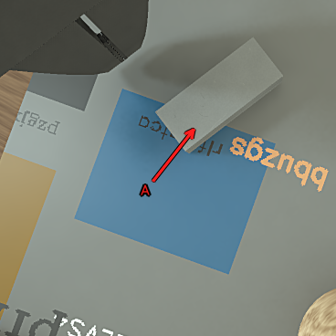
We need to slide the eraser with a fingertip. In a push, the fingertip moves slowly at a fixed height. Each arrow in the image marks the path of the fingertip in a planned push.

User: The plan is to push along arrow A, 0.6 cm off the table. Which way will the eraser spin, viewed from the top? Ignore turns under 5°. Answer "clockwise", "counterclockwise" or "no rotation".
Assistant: no rotation
